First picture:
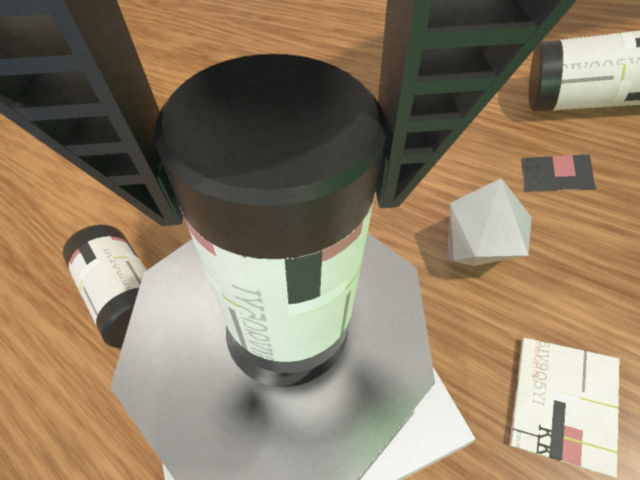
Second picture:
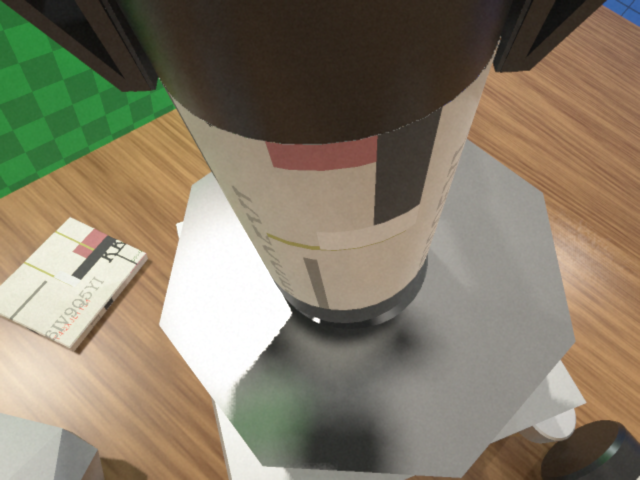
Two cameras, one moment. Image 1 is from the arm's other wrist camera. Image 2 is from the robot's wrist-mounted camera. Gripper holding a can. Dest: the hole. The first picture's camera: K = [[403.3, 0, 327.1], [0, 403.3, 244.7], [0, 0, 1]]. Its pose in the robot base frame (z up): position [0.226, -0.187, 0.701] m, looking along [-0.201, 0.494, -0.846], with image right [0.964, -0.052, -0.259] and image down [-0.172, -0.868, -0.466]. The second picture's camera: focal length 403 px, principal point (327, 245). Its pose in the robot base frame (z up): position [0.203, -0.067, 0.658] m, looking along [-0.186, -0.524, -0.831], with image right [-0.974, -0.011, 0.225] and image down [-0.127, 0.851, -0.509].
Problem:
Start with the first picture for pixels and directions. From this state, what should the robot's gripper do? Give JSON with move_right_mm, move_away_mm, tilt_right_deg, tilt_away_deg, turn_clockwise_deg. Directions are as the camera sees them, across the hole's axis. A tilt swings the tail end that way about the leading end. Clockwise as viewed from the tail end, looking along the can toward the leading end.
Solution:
{"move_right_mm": -1.8, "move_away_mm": -1.1, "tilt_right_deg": -3, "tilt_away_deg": 1, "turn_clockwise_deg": 0}
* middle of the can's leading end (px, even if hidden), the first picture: (289, 315)
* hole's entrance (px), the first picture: (287, 324)
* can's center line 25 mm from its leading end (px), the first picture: (287, 283)
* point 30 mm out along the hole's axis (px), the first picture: (279, 288)
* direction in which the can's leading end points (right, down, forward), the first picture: [-0.04, 0.58, 0.81]
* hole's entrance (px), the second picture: (349, 252)
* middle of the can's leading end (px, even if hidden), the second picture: (344, 248)
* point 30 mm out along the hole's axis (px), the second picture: (351, 201)
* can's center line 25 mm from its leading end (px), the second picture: (340, 205)
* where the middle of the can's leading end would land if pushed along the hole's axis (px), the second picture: (344, 256)
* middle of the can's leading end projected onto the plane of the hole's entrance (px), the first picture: (291, 321)

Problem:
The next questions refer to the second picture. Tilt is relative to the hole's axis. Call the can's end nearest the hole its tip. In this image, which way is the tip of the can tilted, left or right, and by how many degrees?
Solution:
Right, 3 degrees

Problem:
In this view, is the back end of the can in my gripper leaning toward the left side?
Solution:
Yes

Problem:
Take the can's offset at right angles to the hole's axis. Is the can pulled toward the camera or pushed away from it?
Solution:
pulled
